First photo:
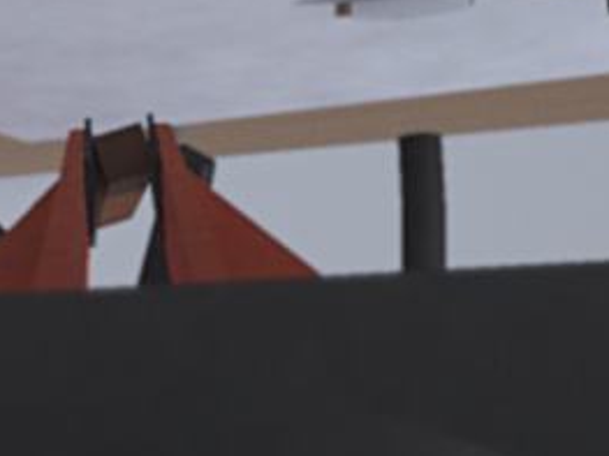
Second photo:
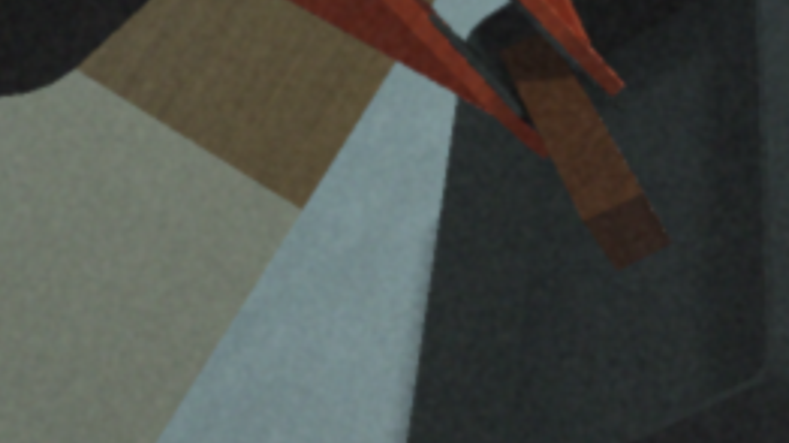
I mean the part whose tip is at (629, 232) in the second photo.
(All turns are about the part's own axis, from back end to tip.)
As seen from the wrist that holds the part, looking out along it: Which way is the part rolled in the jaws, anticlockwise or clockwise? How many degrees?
anticlockwise, 14.9°

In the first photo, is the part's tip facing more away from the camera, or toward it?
away
